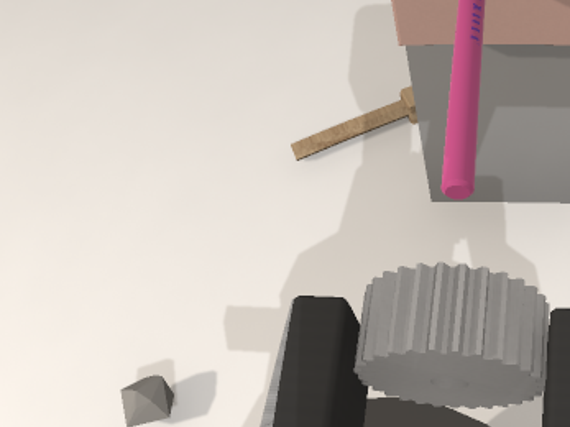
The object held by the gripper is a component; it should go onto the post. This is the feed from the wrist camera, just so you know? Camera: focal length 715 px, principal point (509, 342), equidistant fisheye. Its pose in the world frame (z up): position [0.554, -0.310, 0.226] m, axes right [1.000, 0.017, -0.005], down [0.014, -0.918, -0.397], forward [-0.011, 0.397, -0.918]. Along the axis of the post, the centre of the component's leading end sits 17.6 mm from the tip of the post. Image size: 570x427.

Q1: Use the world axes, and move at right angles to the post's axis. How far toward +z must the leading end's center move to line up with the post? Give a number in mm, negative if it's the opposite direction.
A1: 4.4

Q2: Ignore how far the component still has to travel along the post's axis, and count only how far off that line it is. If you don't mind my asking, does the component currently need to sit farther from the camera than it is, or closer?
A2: closer

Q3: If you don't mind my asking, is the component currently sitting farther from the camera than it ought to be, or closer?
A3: farther

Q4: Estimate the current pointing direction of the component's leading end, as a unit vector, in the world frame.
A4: [0.04, 1.00, 0.05]

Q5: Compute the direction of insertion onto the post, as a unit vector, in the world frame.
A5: [0.00, 1.00, 0.00]

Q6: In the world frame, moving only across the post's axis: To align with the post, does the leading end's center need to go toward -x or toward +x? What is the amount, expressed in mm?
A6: -x, 0.5 mm

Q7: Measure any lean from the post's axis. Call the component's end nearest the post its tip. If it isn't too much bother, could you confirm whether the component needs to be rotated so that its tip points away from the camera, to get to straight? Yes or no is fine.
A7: Yes

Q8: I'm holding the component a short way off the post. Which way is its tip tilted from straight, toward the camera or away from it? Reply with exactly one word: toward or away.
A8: toward

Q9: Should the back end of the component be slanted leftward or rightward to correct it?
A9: It should be slanted rightward.

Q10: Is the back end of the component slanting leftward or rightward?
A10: It slants leftward.

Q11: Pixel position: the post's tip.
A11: (457, 192)

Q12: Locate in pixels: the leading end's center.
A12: (456, 304)

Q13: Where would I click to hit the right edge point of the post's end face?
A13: (469, 193)

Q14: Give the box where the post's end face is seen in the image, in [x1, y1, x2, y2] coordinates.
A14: [445, 185, 469, 199]

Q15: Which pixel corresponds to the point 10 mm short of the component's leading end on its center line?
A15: (451, 366)

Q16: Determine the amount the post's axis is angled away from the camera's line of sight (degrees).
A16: 54.7°

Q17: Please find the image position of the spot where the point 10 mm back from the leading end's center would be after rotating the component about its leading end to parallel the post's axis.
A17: (453, 365)

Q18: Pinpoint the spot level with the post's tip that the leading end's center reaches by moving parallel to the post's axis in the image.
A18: (462, 208)
